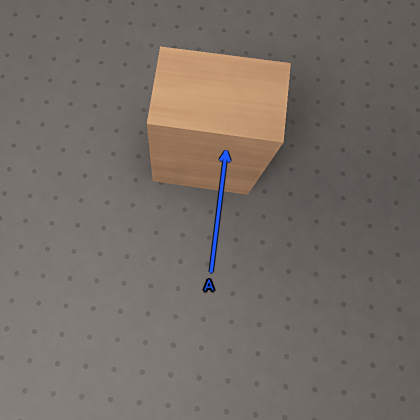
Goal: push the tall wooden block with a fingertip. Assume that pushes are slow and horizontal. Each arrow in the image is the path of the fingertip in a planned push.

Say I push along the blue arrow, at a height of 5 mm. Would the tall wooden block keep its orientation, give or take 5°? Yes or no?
No

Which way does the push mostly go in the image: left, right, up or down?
up
